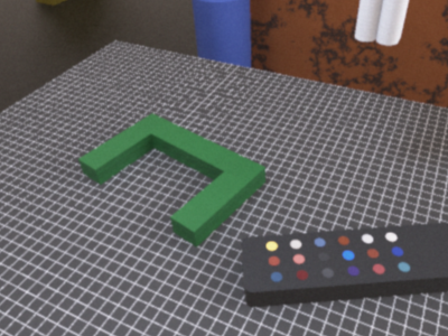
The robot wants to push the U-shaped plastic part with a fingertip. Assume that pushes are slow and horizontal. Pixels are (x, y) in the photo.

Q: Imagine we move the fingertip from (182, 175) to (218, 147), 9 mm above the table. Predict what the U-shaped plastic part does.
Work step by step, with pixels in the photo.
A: In the photo, it goes mostly right.
The center of mass is at (179, 164).
The push's line passes below the center of mass.
Pushing right, below the center of mass, turns it counterclockwise.
Answer: It slides, and turns counterclockwise by about 15° (seen from above).
